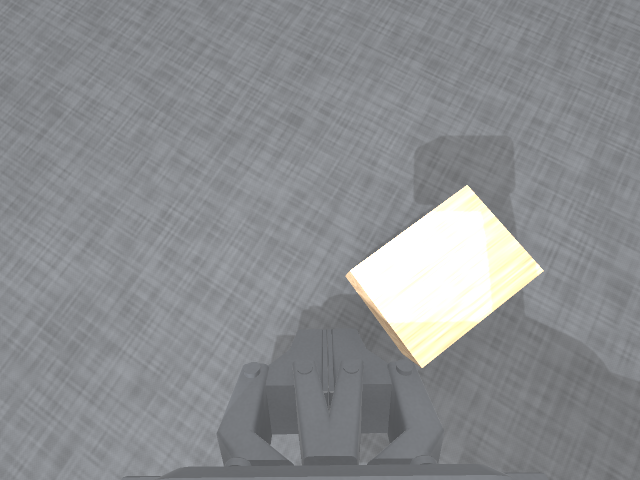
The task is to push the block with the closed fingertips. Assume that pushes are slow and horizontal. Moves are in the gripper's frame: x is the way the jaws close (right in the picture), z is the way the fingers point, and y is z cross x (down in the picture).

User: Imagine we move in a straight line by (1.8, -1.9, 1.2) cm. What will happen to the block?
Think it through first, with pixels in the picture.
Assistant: The push goes from (327, 350) to (373, 287).
In the picture, it goes mostly up.
The center of mass is at (433, 273).
The push's line passes left of the center of mass.
Pushing up, left of the center of mass, turns it clockwise.
Answer: It slides, and turns clockwise by about 10° (seen from above).
